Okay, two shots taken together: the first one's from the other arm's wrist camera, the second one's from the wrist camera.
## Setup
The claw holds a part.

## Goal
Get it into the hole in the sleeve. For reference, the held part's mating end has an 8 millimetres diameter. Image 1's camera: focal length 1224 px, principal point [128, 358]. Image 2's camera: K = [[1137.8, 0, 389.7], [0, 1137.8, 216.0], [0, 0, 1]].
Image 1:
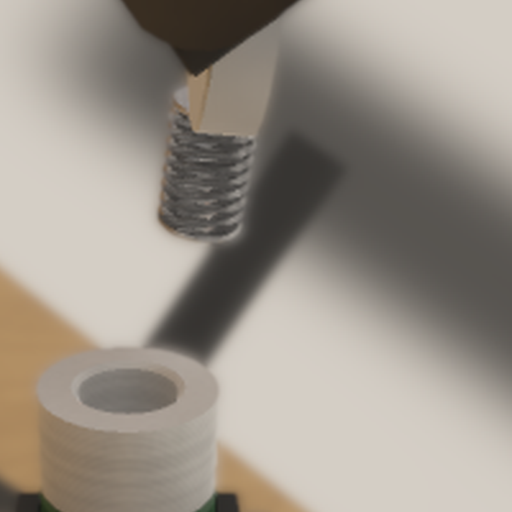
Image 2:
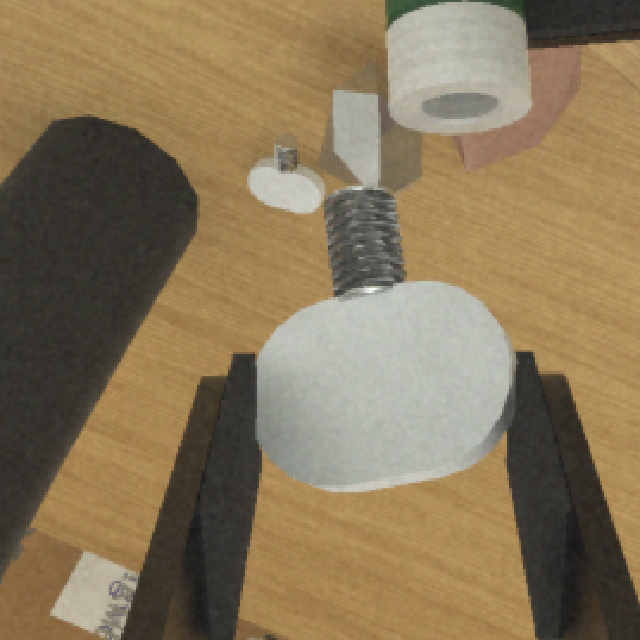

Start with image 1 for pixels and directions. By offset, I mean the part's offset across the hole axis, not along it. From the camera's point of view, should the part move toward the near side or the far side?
Toward the near side.

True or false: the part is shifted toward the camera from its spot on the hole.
False

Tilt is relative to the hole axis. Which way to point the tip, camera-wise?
Toward the camera.

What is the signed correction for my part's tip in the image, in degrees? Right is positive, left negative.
6°

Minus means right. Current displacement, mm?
-5.9 mm

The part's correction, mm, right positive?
-5.9 mm
